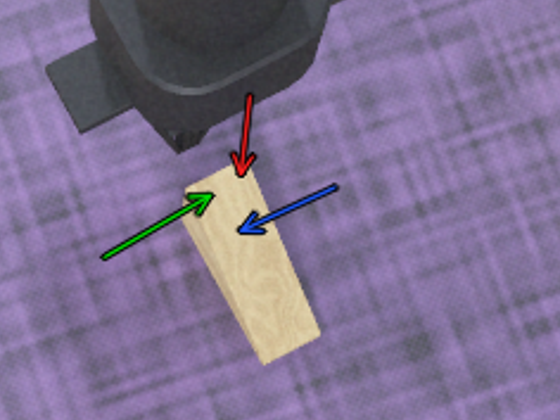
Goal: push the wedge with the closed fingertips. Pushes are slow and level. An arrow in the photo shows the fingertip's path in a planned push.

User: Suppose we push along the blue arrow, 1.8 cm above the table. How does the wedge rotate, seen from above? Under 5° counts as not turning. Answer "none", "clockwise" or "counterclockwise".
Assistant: counterclockwise
